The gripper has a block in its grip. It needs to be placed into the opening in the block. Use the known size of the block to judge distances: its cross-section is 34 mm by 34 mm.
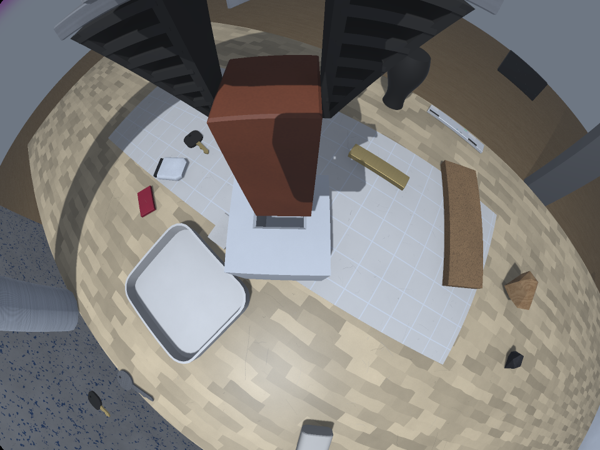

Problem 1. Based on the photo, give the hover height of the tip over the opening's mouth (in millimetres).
24.7

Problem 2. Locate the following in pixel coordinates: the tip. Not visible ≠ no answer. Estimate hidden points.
x=284, y=191

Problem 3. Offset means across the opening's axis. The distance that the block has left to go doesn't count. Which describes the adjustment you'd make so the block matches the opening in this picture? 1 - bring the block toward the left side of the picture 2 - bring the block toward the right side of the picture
1

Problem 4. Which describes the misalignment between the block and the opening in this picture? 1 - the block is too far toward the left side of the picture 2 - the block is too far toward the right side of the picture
2

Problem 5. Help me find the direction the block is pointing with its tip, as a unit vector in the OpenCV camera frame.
[0.00, 0.29, 0.96]

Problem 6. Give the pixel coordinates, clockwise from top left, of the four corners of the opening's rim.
x=259, y=182, x=304, y=182, x=303, y=226, x=255, y=225

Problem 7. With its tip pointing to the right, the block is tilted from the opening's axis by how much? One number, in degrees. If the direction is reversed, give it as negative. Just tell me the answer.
0

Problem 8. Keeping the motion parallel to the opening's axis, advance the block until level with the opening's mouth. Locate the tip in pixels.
x=286, y=205

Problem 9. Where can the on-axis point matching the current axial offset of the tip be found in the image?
x=277, y=189

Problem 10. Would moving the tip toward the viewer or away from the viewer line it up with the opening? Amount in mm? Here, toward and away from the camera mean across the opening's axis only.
2.5 mm away

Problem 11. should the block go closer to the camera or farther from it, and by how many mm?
farther from the camera, 2.5 mm

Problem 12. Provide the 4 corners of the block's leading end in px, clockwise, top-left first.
x=262, y=170, x=309, y=170, x=309, y=215, x=258, y=214

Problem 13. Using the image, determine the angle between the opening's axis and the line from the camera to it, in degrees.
22

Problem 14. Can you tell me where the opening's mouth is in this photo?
x=280, y=203

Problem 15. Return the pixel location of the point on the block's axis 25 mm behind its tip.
x=281, y=172
